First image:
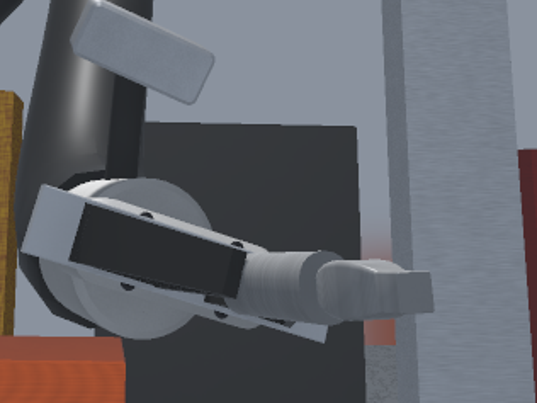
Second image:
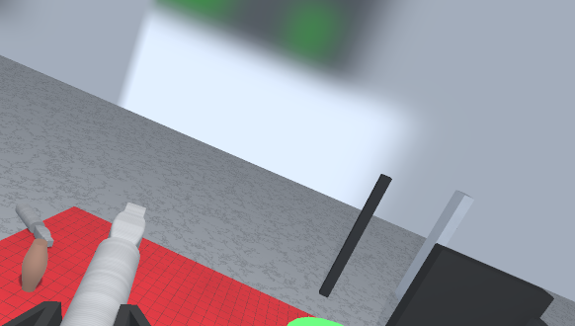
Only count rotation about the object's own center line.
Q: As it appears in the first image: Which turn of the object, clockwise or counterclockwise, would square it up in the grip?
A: clockwise
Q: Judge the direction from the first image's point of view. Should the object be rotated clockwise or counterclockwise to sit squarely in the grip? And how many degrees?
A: clockwise, 16°
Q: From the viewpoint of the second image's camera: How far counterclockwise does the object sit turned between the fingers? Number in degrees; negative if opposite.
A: -16
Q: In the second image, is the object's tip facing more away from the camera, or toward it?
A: away
